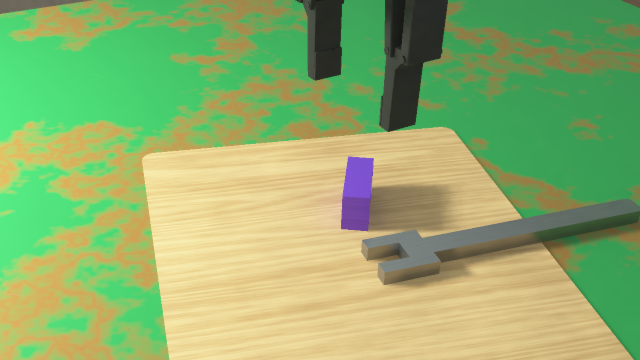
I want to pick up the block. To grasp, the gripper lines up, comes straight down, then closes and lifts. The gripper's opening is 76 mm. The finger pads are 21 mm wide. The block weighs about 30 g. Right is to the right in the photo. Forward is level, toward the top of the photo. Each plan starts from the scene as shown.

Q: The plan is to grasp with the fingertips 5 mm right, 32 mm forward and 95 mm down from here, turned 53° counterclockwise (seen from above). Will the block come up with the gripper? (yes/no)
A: yes

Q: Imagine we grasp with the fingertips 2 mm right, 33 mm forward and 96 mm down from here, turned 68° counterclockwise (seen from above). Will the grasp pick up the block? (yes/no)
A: yes

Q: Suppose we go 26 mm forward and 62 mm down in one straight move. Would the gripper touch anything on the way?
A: No
